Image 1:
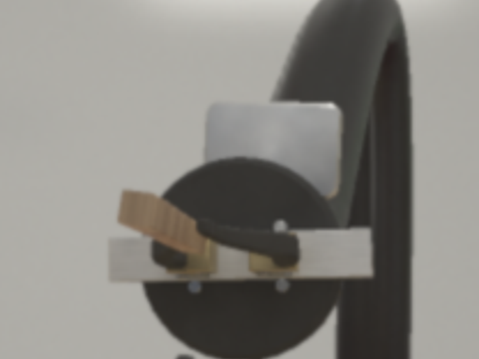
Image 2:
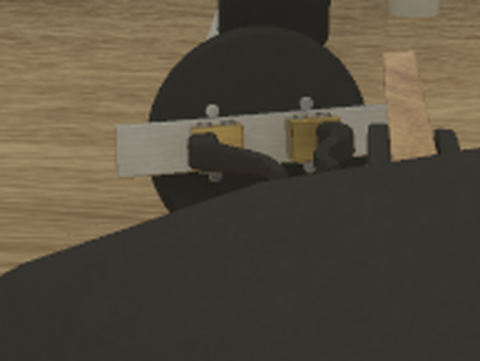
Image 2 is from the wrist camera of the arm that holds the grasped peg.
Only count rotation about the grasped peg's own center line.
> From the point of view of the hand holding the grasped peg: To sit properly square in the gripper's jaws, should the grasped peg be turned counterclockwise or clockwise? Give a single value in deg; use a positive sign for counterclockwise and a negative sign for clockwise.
-9
